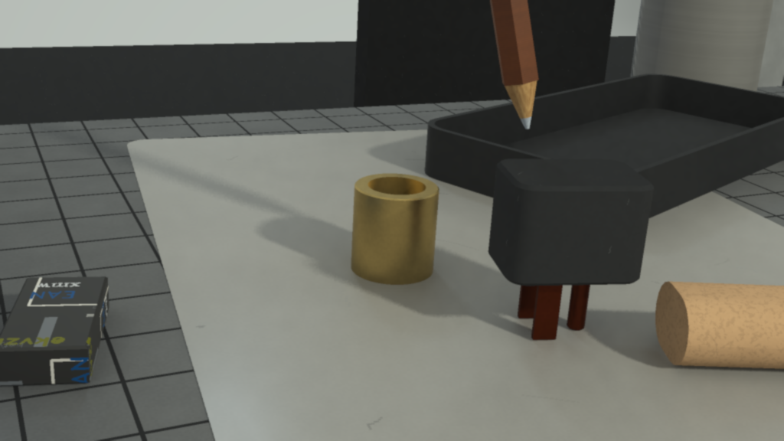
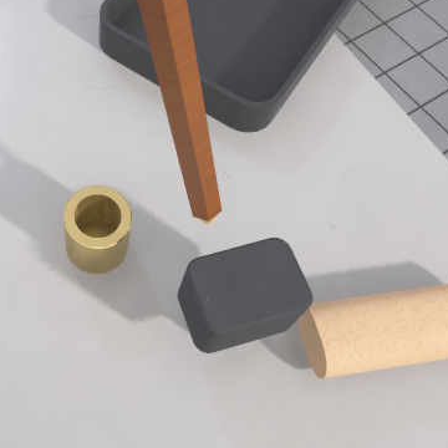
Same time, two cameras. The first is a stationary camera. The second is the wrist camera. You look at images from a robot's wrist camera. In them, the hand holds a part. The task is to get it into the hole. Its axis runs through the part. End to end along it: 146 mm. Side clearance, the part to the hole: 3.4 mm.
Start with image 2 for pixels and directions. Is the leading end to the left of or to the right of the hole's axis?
Right
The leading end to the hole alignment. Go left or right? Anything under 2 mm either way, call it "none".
Left
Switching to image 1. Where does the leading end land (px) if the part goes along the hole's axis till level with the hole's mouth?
(518, 211)
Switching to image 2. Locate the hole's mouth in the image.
(97, 215)
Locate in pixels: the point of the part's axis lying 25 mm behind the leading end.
(201, 187)
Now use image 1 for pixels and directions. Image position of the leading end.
(527, 128)
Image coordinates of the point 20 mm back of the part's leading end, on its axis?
(516, 54)
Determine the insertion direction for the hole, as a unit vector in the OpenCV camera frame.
[-0.05, 0.94, 0.33]
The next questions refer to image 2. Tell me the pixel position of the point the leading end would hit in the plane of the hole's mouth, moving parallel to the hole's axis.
(198, 251)
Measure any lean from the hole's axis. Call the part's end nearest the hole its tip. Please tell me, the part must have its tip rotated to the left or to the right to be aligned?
To the left.
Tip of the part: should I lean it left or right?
Left.
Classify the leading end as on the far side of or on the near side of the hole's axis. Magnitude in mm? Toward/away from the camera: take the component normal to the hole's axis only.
4.9 mm to the near side
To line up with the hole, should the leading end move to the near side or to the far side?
Far side
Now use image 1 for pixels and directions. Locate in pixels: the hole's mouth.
(396, 185)
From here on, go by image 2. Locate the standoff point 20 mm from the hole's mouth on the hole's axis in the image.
(98, 190)
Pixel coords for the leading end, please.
(209, 223)
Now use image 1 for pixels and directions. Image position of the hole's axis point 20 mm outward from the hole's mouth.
(400, 119)
